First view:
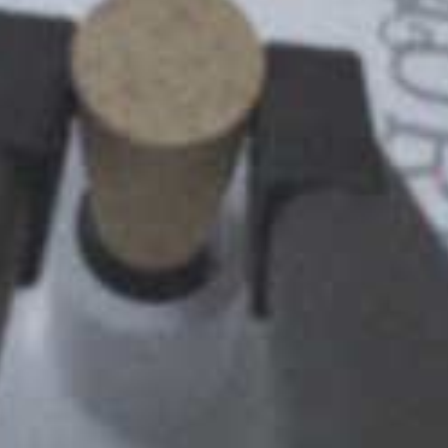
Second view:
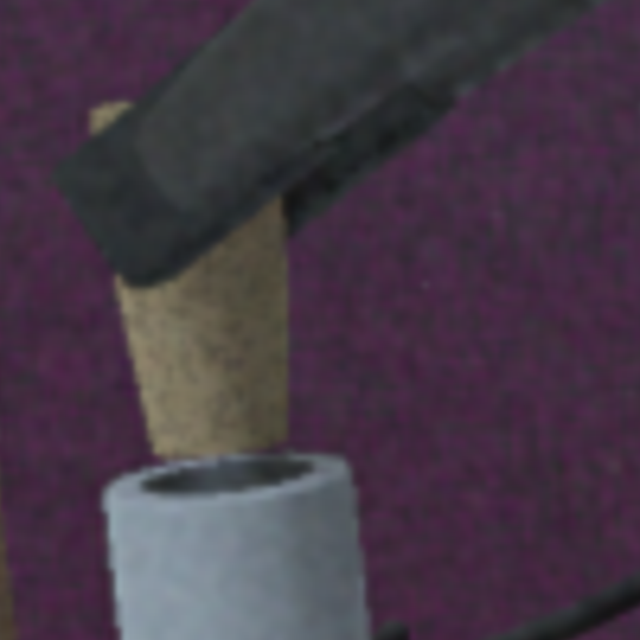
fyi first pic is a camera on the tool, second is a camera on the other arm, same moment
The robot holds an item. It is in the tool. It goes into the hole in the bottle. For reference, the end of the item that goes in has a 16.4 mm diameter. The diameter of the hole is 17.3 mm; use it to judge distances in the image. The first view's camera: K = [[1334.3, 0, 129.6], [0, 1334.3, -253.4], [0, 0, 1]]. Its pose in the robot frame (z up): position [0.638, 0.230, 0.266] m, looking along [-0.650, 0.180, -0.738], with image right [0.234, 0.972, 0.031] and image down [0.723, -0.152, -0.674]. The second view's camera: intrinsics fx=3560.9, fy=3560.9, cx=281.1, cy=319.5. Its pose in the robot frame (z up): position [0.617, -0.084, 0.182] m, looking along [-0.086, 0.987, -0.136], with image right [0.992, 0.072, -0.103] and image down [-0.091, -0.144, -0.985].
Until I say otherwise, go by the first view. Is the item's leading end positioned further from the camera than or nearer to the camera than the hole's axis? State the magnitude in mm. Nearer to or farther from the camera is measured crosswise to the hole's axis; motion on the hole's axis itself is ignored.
Further, 0.4 mm
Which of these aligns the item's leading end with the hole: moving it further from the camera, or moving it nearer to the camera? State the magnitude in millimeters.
Nearer, 0.4 mm
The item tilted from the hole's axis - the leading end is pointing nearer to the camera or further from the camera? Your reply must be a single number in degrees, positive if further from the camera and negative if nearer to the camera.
0
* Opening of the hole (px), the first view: (151, 225)
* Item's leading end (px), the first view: (153, 209)
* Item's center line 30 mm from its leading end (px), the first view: (166, 73)
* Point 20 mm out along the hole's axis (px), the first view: (160, 143)
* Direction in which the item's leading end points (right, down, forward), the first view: [-0.03, 0.68, 0.73]
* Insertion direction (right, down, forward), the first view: [-0.03, 0.67, 0.74]
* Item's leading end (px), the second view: (220, 443)
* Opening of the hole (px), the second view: (227, 476)
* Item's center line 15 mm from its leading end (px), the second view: (203, 290)
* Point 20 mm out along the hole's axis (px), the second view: (205, 271)
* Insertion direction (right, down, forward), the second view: [0.10, 0.99, 0.14]
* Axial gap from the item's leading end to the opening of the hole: 3.2 mm
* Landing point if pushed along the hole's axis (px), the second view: (224, 476)
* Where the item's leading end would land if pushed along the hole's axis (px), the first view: (152, 222)
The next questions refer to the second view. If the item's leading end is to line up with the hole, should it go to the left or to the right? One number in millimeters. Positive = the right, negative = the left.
0.3
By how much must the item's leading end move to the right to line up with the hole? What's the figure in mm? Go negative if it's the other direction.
0.3
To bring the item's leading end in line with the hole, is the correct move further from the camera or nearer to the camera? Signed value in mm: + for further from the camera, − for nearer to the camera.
-0.2
